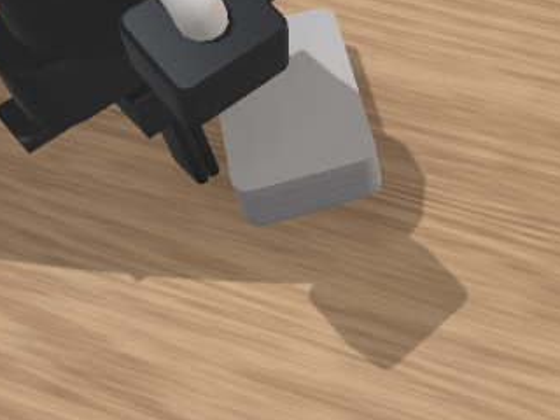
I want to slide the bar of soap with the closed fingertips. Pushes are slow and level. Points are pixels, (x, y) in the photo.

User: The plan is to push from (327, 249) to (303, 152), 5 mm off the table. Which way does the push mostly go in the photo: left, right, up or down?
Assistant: up

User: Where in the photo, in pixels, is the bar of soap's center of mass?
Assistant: (292, 111)

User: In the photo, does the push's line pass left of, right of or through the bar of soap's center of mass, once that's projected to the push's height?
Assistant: Through it

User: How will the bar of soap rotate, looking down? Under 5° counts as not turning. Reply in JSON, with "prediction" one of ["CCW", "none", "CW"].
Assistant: {"prediction": "none"}
